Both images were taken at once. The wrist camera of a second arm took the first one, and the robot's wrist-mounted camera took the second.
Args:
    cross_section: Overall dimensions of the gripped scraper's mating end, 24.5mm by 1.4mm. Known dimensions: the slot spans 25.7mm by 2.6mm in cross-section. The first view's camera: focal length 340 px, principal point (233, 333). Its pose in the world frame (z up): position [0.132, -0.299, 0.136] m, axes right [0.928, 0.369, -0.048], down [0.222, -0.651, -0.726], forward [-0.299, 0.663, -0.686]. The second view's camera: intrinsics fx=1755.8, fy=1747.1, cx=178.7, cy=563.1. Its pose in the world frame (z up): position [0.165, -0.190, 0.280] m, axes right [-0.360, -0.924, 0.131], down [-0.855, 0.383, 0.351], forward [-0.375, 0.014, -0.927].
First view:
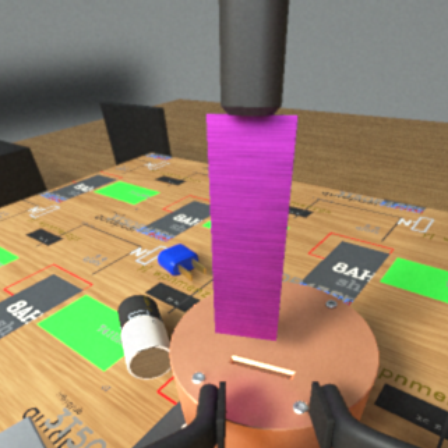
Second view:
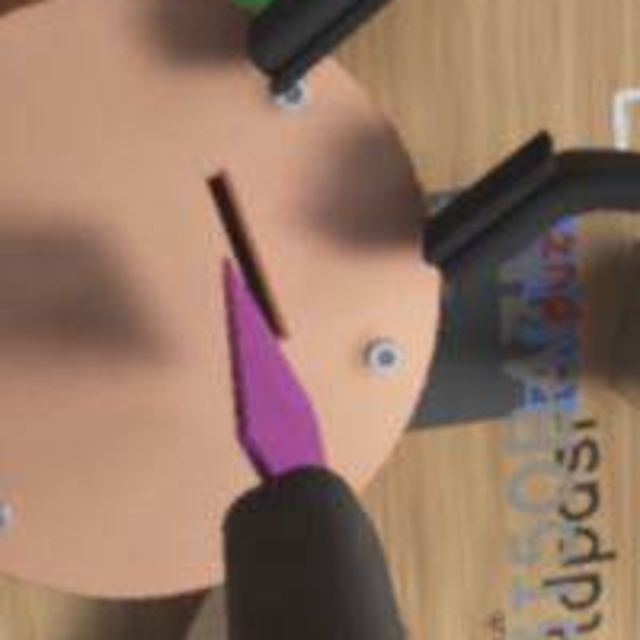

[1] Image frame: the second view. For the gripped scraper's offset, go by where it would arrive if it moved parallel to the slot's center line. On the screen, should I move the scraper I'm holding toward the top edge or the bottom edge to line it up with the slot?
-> top

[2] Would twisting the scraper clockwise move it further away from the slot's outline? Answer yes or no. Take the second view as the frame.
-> No

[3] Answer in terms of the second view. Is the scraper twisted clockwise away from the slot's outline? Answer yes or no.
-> No

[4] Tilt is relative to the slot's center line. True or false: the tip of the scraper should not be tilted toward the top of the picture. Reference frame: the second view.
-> True

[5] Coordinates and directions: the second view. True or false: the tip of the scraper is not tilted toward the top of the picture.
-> False

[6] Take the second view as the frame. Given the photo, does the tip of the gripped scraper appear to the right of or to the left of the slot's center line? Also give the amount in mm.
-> Right, 0.9 mm

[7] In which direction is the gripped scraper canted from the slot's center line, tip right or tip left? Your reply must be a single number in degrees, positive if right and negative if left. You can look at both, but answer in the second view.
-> 8

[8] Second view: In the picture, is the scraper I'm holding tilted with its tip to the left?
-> No
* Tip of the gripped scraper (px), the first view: (245, 336)
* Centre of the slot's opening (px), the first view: (261, 367)
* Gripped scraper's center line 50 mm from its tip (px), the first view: (248, 205)
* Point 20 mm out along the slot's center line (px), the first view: (261, 332)
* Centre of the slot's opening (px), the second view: (245, 259)
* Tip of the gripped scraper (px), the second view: (267, 330)
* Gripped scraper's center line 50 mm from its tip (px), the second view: (288, 455)
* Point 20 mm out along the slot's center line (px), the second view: (270, 287)
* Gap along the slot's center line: 13.9 mm
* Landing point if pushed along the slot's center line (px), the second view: (250, 309)
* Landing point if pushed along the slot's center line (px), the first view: (246, 360)
